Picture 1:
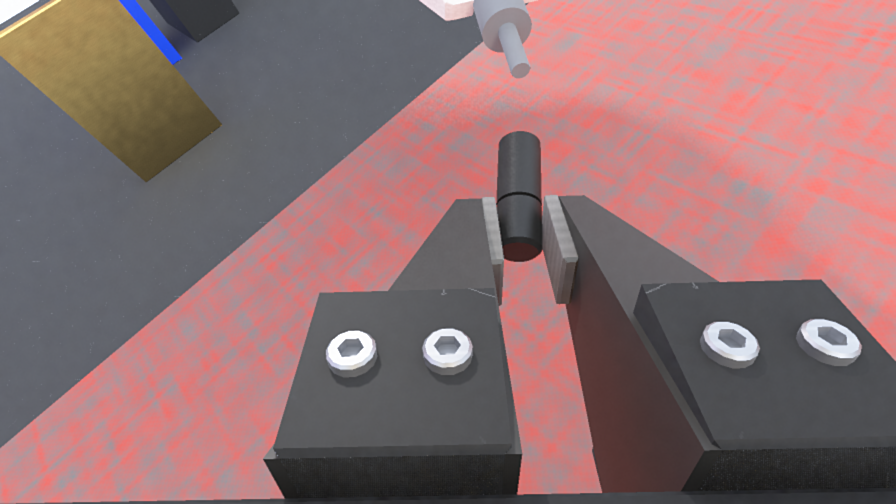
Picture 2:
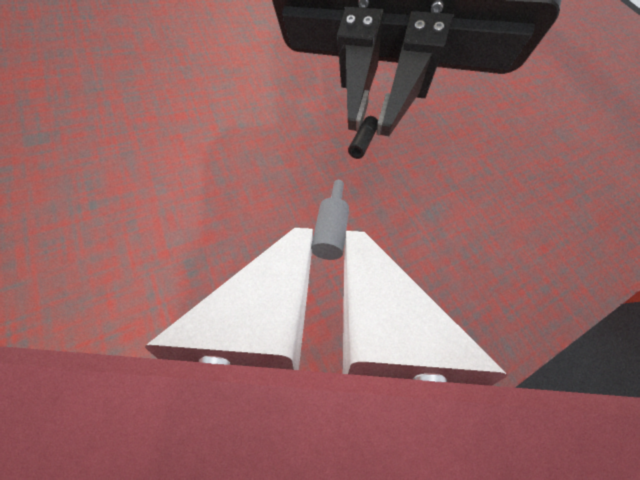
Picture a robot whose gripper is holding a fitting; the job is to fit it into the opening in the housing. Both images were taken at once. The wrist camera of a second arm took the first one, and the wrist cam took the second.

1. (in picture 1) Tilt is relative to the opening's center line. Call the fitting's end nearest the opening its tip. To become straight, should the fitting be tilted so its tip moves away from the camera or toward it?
It should be tilted so its tip moves toward the camera.
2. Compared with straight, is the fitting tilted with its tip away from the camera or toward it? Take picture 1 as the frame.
It's tilted with its tip away from the camera.
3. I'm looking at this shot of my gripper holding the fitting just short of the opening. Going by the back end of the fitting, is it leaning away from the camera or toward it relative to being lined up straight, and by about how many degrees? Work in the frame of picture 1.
Toward the camera, 2°
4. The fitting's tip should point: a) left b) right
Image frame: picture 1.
a
